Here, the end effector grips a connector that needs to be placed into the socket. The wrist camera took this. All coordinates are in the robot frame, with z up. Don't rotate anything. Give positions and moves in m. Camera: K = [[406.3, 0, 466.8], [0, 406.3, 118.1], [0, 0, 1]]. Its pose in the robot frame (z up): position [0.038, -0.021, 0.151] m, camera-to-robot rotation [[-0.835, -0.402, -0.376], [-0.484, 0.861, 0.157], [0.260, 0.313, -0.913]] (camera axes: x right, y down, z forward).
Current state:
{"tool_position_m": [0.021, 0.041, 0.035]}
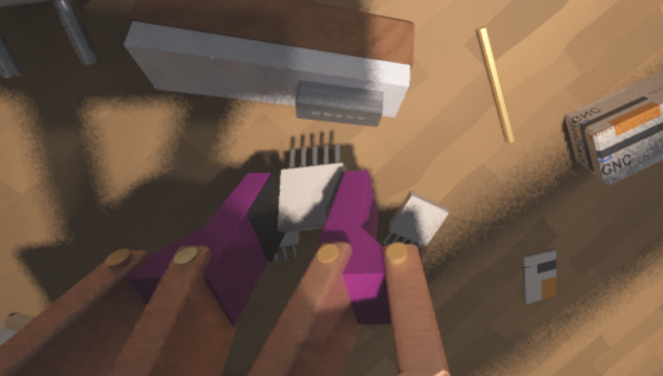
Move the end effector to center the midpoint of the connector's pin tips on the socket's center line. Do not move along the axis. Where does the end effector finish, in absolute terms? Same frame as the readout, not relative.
[0.016, 0.037, 0.038]
